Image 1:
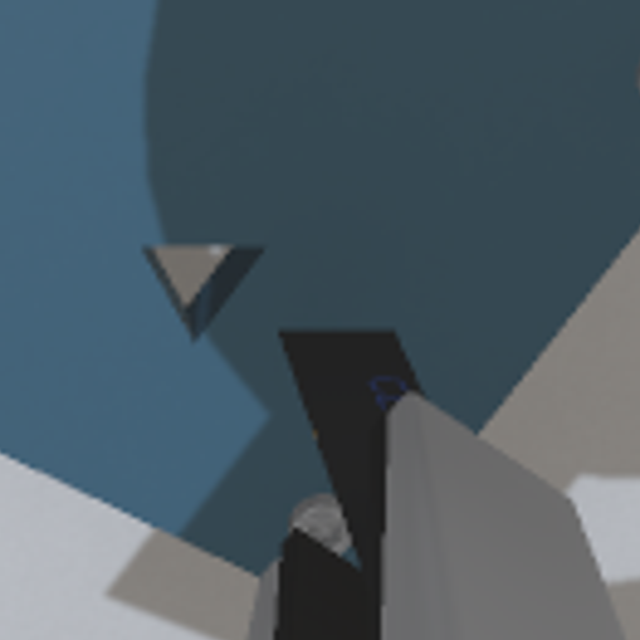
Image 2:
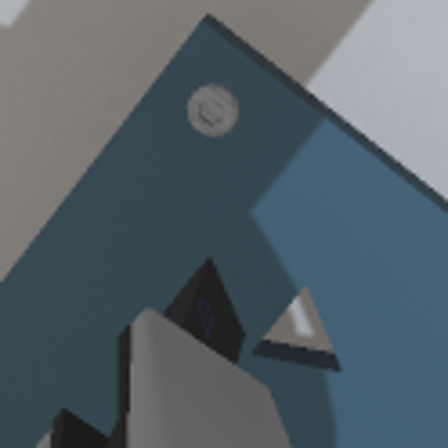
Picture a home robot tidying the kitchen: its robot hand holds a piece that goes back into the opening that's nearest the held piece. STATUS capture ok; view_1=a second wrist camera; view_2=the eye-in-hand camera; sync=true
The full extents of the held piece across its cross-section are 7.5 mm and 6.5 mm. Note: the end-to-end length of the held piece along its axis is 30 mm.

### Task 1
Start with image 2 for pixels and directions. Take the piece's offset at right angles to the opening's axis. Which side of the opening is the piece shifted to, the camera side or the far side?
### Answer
The camera side, 1.3 mm.
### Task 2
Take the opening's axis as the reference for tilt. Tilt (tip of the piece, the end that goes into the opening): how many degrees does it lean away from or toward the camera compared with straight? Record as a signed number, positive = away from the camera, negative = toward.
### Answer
-5.6°
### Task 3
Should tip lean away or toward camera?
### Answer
away
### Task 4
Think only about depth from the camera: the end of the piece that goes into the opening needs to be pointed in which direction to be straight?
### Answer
Away from the camera
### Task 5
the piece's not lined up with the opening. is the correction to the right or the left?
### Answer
to the right
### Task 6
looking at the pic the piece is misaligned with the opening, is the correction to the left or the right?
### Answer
to the right
